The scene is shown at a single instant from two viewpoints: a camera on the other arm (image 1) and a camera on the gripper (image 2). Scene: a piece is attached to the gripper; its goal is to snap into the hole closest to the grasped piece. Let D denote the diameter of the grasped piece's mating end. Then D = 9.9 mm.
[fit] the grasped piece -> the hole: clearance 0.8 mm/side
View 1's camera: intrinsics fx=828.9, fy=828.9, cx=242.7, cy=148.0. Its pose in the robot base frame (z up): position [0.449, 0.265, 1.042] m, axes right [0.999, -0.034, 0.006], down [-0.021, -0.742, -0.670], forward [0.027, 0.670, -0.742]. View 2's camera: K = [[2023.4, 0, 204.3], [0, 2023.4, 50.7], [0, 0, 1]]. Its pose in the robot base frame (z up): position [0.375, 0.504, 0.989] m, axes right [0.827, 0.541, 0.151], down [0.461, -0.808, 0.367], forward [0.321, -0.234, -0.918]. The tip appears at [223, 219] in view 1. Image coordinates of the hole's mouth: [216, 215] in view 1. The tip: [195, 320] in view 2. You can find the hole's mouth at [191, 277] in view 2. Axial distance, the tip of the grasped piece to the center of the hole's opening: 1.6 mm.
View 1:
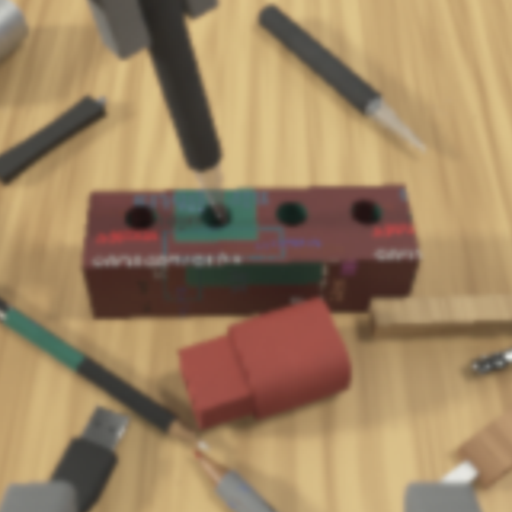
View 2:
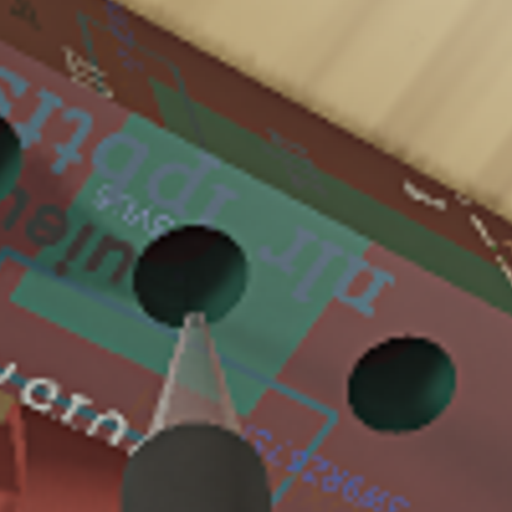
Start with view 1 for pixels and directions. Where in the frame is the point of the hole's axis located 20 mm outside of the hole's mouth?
[215, 178]
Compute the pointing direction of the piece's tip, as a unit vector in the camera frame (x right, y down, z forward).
[0.16, 0.65, 0.74]
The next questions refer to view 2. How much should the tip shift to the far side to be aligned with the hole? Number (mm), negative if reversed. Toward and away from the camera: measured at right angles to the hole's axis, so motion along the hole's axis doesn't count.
-3.8
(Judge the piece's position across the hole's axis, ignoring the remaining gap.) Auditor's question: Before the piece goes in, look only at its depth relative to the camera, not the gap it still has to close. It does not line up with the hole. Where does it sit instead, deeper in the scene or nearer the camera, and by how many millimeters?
Deeper in the scene, 3.8 mm
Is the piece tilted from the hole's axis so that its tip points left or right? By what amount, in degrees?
7° right
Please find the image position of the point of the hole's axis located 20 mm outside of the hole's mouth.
[223, 383]
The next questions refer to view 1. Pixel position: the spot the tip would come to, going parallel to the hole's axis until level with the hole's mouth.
[223, 222]
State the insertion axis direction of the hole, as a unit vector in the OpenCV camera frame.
[-0.01, 0.67, 0.74]
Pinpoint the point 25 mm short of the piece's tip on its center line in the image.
[209, 173]
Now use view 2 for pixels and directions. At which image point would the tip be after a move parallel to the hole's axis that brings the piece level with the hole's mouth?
[192, 312]
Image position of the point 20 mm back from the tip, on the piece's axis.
[195, 415]
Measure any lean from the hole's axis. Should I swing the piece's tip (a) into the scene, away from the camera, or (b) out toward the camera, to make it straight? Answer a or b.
b
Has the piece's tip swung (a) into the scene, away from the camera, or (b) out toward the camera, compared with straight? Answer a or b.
a
